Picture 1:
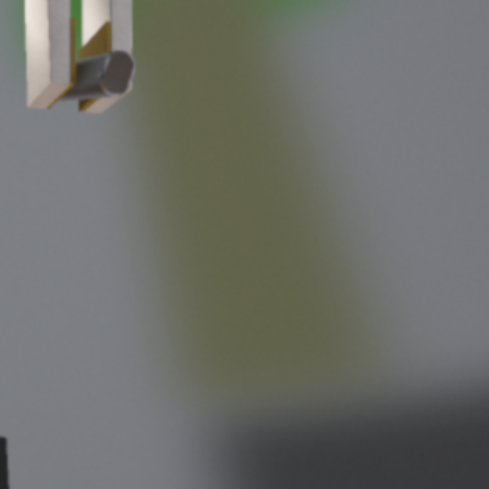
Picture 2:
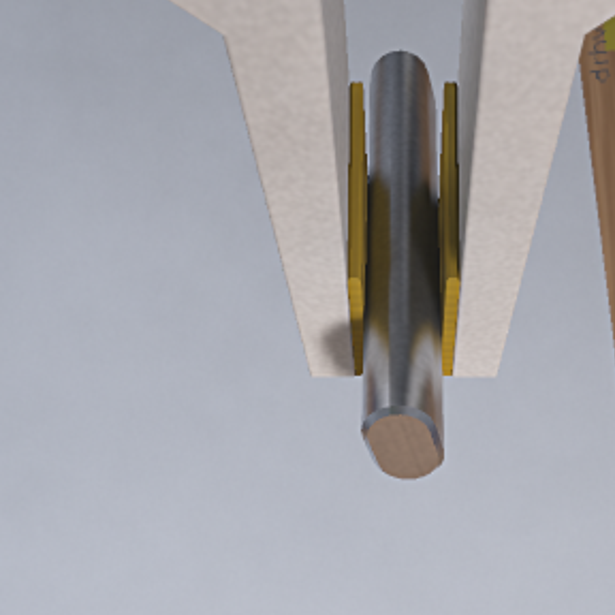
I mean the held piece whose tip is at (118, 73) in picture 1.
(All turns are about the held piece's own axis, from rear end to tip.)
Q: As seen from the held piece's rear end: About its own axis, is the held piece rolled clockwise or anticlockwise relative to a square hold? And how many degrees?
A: 15 deg anticlockwise
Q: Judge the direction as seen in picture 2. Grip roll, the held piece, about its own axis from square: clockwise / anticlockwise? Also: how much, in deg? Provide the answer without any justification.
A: 15 deg anticlockwise
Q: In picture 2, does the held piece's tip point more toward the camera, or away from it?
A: Away
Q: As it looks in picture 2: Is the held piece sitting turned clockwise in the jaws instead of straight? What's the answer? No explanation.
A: No
